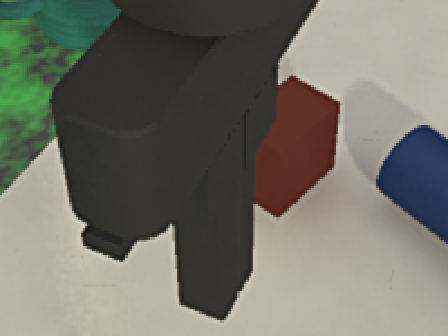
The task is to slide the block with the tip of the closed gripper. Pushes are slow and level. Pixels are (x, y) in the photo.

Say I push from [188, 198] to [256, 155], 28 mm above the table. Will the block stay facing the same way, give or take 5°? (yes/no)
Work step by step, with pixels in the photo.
In the photo, it goes mostly right.
The center of mass is at [284, 146]. Projected to the push's height, it's at [285, 137].
The push's line passes through the center of mass.
Pushing right, through the center of mass, slides it with almost no turn.
Answer: yes
